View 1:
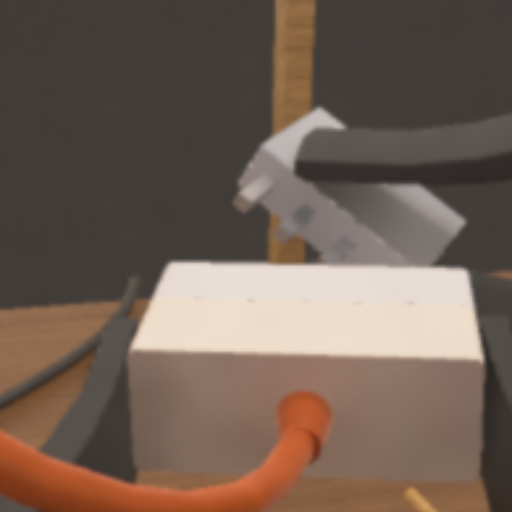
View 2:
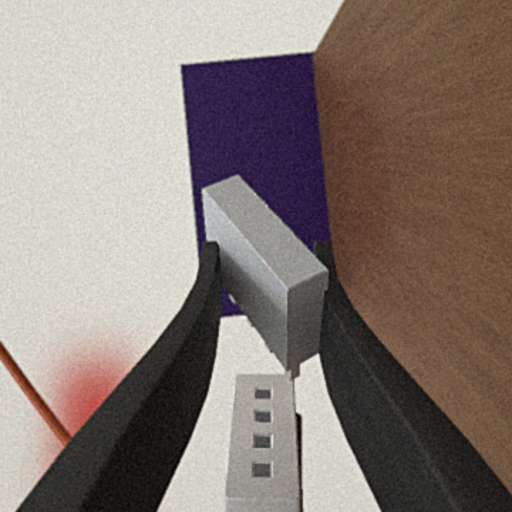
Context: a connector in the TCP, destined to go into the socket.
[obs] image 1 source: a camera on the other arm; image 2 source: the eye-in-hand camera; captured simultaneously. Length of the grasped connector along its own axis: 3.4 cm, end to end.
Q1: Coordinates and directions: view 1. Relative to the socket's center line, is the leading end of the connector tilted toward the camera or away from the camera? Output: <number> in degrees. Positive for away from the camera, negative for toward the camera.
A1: 3.1

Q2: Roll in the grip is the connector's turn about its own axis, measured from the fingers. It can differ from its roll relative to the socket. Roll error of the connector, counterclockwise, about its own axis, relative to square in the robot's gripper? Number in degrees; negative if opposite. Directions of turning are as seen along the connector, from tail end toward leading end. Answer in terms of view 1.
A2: 31.8

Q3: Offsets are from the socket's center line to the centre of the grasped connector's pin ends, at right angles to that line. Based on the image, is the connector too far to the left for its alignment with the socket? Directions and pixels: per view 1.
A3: Yes

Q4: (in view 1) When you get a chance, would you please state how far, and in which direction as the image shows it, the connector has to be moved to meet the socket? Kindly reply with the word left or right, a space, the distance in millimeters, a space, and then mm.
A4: right 3 mm

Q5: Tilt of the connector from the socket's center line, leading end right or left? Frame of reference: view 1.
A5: left

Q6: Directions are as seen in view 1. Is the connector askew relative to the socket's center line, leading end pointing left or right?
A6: left

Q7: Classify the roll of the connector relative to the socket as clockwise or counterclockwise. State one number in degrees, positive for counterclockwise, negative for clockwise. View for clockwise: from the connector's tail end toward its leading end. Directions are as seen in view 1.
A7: 32.4
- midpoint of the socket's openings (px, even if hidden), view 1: (316, 318)
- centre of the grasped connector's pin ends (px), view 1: (301, 251)
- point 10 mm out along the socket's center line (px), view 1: (320, 286)
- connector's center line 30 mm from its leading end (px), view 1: (371, 188)
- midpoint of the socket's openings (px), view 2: (263, 427)
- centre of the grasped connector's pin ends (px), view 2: (262, 334)
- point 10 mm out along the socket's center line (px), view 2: (262, 390)
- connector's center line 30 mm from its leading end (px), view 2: (260, 239)
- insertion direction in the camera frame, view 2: [0.01, 0.97, 0.24]
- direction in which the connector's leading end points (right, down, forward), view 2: [0.02, 0.83, 0.56]
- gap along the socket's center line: 22 mm
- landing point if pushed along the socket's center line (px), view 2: (263, 416)
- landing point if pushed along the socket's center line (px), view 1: (290, 317)

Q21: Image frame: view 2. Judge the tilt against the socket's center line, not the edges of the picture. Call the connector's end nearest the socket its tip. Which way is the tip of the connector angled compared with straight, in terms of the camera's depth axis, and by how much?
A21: Away from the camera, 20.3°

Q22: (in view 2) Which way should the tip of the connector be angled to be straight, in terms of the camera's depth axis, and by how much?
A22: Toward the camera, 20.3°

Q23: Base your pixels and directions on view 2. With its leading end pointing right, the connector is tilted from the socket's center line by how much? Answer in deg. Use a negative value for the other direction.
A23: 0.6
